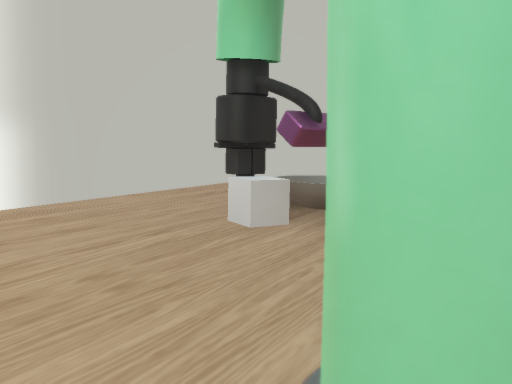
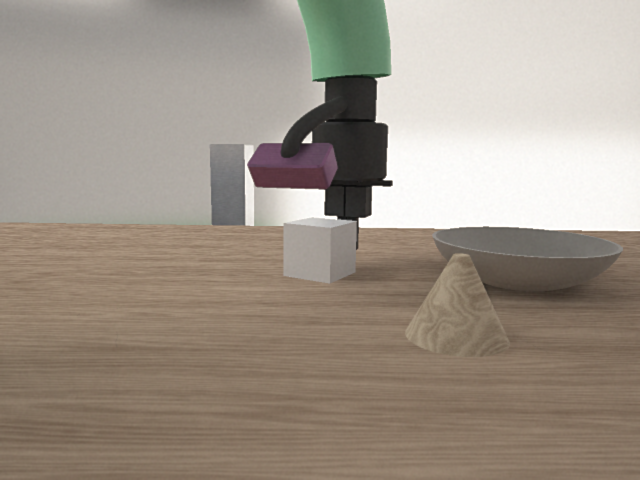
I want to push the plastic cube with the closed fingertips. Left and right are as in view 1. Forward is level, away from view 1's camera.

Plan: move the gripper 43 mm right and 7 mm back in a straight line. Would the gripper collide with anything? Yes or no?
Yes
